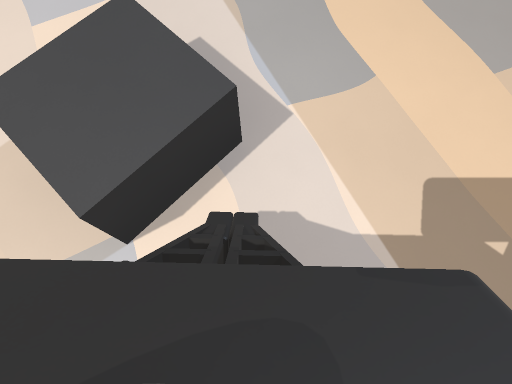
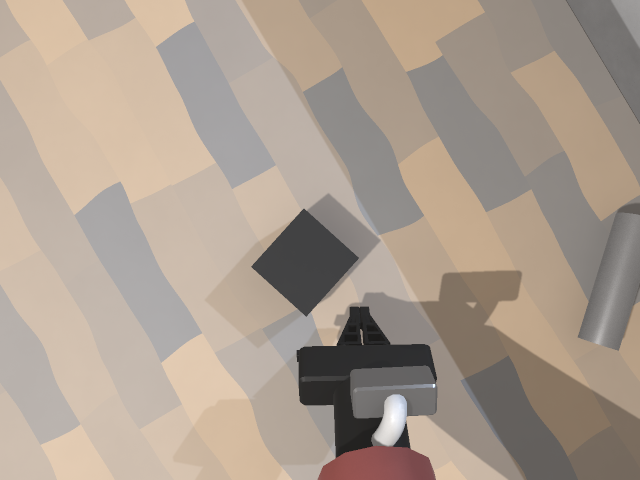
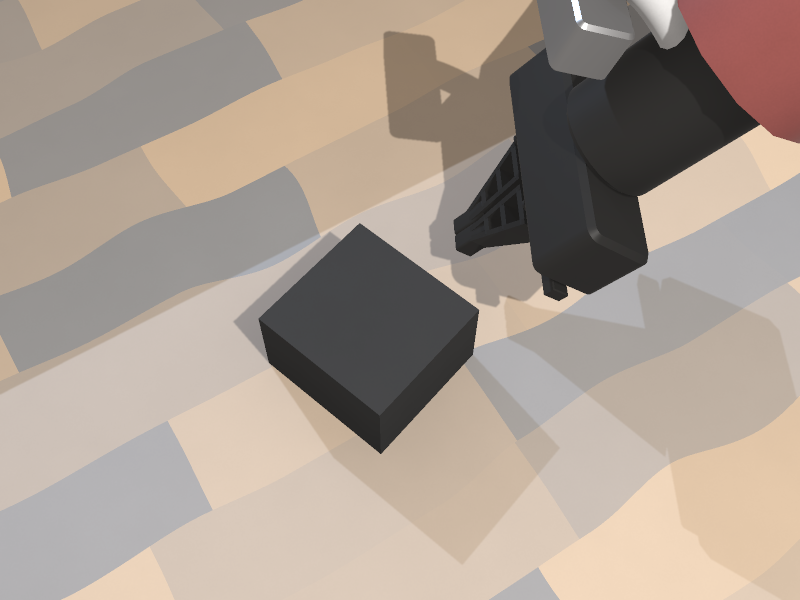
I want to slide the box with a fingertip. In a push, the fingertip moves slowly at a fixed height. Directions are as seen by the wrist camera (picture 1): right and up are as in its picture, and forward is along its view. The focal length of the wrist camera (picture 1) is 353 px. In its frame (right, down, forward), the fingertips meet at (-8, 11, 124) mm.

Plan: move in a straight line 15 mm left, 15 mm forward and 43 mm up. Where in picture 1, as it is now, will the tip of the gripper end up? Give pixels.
(199, 112)

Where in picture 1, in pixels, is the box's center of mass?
(125, 121)

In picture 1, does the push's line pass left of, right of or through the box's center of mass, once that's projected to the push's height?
Right of it

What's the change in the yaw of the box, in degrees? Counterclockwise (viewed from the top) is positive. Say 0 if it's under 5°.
20

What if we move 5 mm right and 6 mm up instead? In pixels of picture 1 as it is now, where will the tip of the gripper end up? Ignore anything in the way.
(248, 207)

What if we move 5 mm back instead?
(232, 225)

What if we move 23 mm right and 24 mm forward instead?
(293, 219)
